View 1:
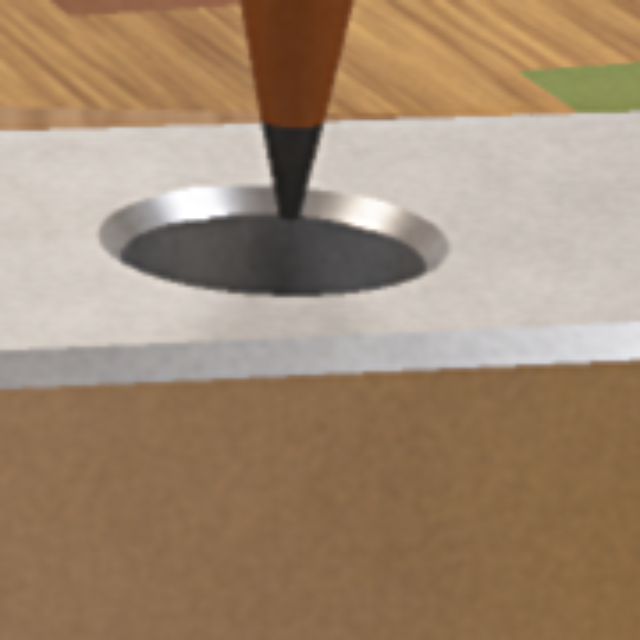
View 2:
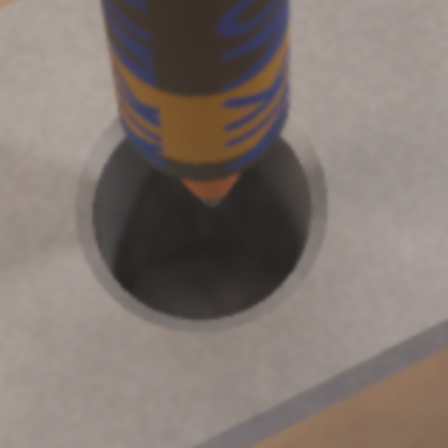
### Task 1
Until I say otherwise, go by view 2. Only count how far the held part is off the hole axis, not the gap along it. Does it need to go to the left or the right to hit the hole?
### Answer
left
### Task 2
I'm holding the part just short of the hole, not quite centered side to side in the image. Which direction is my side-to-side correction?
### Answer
Leftward.
